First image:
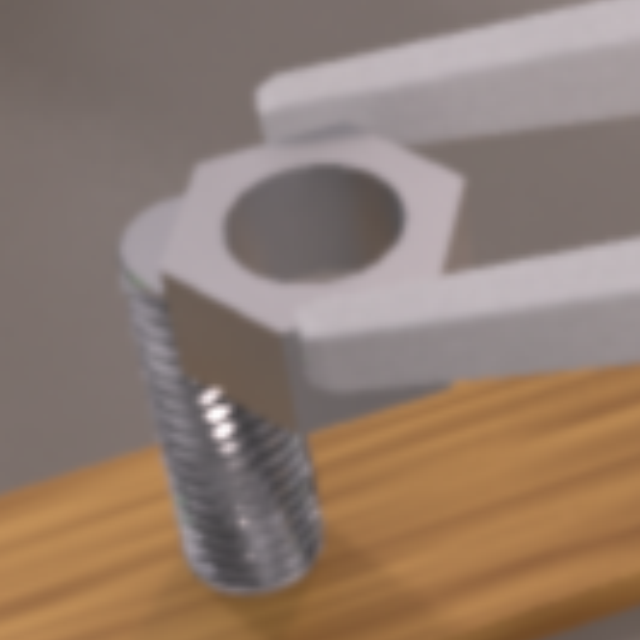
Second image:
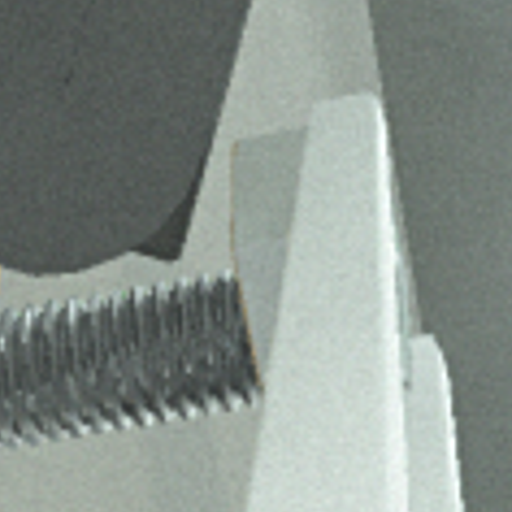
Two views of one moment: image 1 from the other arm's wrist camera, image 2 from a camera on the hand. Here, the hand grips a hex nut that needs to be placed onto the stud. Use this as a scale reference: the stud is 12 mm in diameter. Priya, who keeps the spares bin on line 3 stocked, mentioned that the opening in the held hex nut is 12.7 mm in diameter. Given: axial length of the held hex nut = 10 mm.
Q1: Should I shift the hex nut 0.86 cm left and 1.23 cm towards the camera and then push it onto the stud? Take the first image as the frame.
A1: Not yet. That move goes the wrong way. Move the hex nut 0.86 cm left and 1.23 cm away from the camera. Then guide it straight on.
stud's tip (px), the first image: (194, 241)
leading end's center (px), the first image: (331, 330)
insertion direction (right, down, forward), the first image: [0.03, 0.70, 0.71]
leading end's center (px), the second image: (260, 275)
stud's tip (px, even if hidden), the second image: (297, 327)
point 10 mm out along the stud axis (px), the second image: (412, 307)
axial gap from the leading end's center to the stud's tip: 0.02 cm
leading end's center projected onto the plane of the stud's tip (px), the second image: (258, 275)
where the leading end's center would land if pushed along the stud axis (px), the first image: (331, 331)
